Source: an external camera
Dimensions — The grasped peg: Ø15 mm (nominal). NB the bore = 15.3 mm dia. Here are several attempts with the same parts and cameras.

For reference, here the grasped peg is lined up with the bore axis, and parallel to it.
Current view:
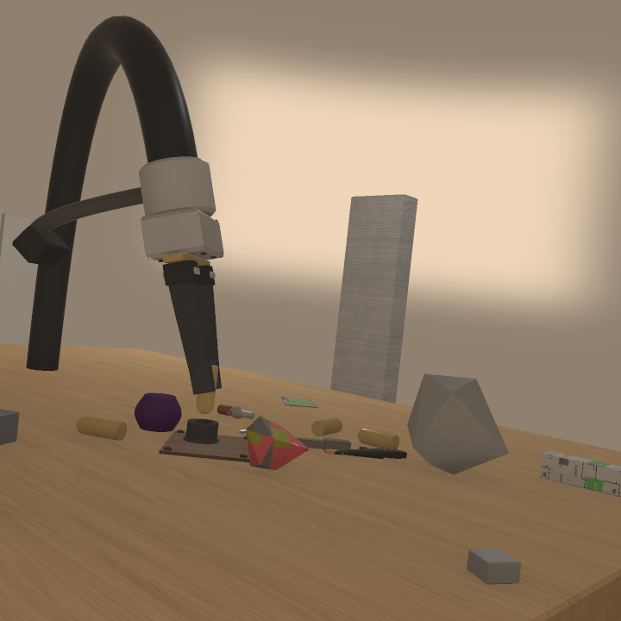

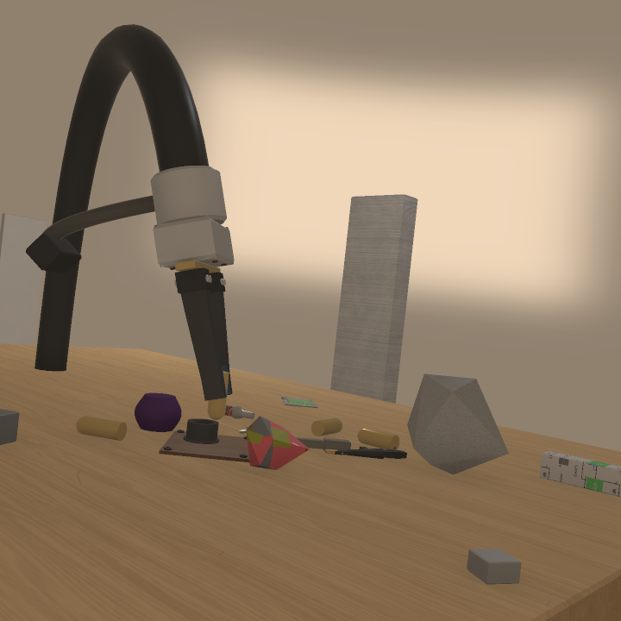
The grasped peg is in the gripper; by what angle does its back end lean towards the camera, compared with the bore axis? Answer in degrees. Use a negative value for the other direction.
1
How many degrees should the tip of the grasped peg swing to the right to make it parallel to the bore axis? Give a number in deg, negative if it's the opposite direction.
-1
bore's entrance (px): (203, 421)
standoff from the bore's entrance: 1.5 mm

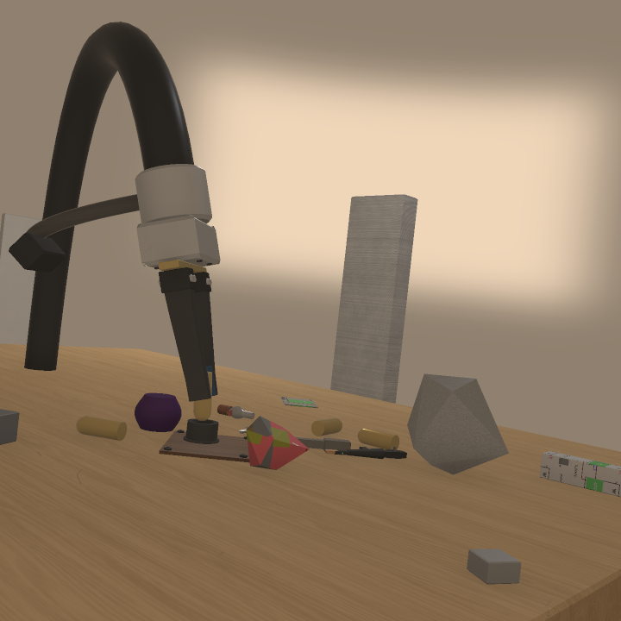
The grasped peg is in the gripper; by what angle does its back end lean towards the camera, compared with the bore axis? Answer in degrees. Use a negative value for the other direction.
2
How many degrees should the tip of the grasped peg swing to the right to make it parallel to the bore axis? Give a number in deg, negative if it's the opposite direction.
-5
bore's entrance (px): (203, 421)
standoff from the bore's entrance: 0.3 mm

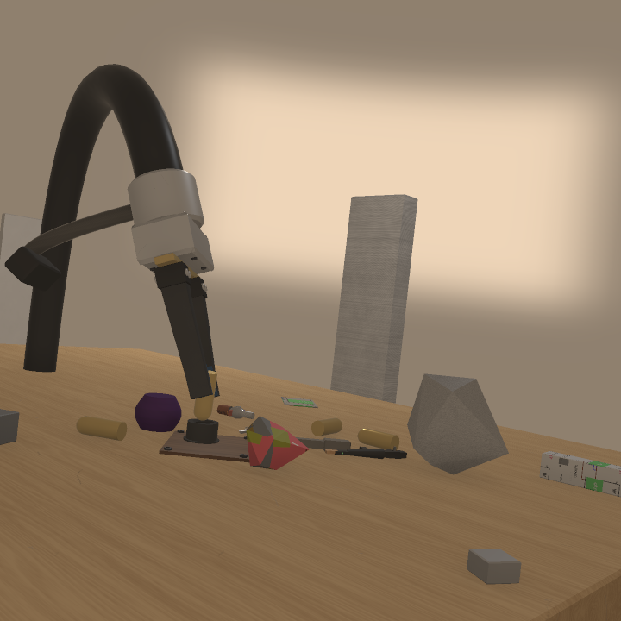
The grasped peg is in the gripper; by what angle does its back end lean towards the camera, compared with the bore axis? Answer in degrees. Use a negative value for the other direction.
5
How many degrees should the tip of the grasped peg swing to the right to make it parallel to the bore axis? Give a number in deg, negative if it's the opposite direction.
2
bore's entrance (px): (203, 421)
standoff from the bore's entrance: 2.2 mm

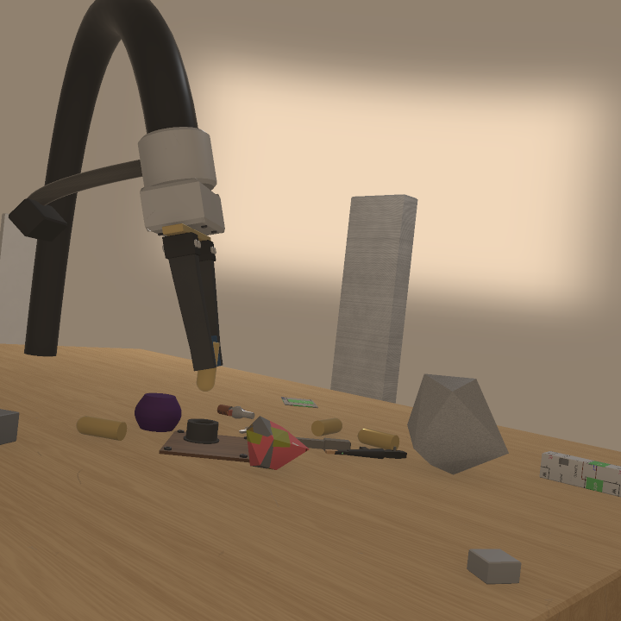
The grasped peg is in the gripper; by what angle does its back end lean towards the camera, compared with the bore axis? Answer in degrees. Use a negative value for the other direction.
-1
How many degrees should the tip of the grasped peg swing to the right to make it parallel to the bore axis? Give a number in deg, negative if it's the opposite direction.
1
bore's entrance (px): (203, 421)
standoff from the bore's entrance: 27.0 mm
